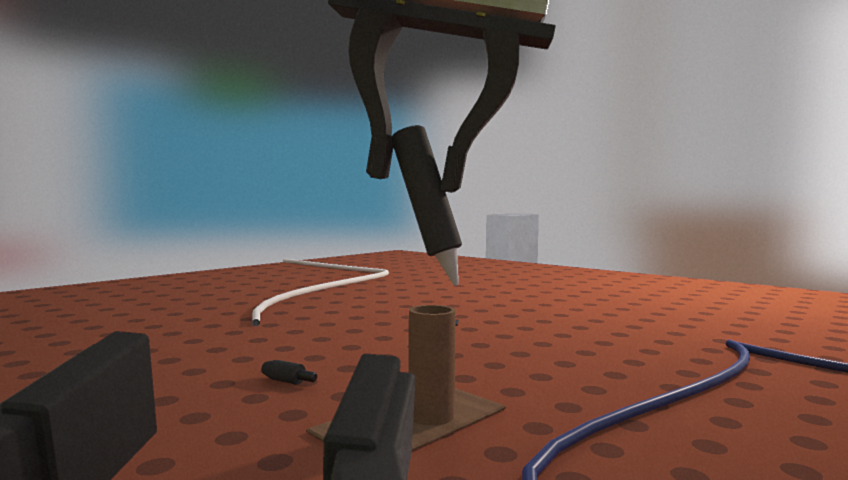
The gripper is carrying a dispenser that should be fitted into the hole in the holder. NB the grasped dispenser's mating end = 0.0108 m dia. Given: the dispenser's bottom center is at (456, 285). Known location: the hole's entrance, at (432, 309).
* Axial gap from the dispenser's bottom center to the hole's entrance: 12 mm
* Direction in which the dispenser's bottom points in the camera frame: [0.30, 0.95, -0.09]
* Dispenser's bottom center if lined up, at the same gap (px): (432, 284)
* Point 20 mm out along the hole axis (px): (432, 265)
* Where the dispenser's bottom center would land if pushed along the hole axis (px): (456, 311)

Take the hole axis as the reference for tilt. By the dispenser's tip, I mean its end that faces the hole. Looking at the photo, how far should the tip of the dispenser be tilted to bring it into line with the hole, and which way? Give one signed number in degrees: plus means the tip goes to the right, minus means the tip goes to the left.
-18°

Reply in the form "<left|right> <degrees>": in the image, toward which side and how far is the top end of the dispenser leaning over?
left 18
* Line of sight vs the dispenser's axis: 89°
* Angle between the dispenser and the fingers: 31°
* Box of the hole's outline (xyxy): [413, 305, 451, 313]
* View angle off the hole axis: 78°
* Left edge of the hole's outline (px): (412, 309)
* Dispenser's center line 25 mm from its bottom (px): (439, 232)

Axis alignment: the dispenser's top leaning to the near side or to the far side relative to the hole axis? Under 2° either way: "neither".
Far side

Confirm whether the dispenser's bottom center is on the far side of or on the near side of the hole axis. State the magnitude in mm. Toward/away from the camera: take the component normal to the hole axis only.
2 mm to the near side
